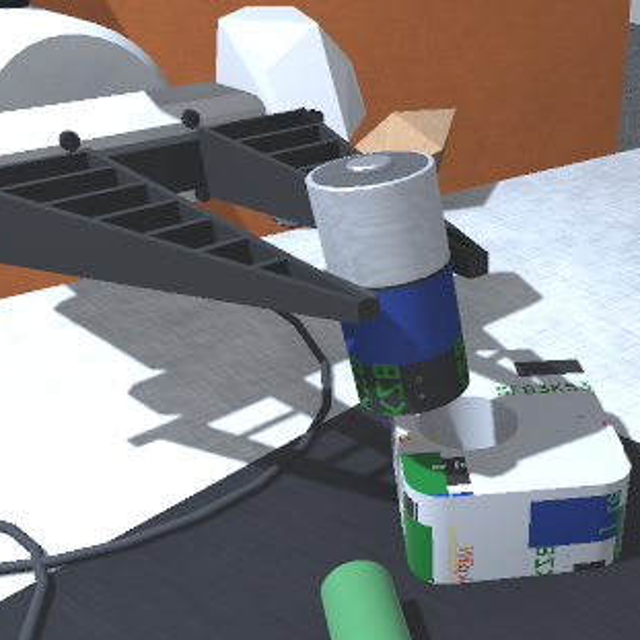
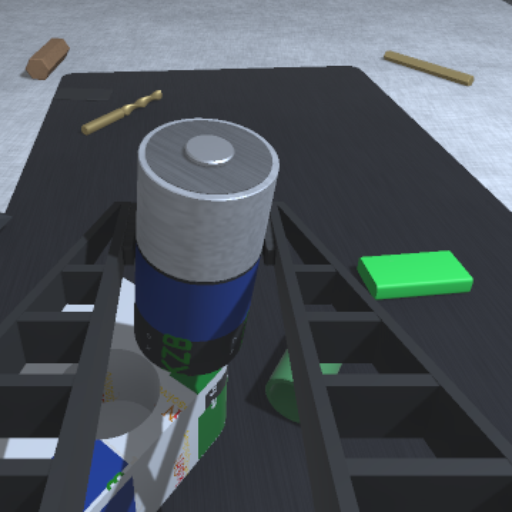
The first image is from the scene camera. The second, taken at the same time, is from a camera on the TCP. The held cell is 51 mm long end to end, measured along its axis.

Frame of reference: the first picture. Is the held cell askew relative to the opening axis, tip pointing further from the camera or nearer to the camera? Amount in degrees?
nearer, 1°
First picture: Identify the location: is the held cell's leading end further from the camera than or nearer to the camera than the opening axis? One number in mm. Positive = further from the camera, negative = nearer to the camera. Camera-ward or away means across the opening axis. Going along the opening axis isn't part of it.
-16.2
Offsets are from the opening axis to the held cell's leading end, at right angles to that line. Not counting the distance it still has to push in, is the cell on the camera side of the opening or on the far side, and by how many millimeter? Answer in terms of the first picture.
On the camera side, 16.2 mm.
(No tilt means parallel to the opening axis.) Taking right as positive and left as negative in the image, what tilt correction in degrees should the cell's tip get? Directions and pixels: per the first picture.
-8°
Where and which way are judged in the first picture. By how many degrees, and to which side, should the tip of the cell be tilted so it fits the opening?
8° to the left
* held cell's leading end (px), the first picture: (414, 387)
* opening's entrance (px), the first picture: (468, 421)
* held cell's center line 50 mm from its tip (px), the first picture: (370, 167)
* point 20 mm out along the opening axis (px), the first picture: (468, 352)
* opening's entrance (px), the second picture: (107, 390)
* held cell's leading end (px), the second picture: (188, 327)
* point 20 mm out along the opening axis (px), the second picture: (100, 331)
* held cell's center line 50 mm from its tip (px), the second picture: (209, 153)
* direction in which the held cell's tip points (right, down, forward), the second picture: [-0.09, 0.81, 0.58]
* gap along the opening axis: 19.1 mm
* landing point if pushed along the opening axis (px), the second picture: (189, 382)
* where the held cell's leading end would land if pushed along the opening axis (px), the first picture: (417, 456)
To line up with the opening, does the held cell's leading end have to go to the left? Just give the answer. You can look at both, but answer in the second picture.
yes
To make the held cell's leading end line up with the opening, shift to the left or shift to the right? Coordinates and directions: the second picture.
left
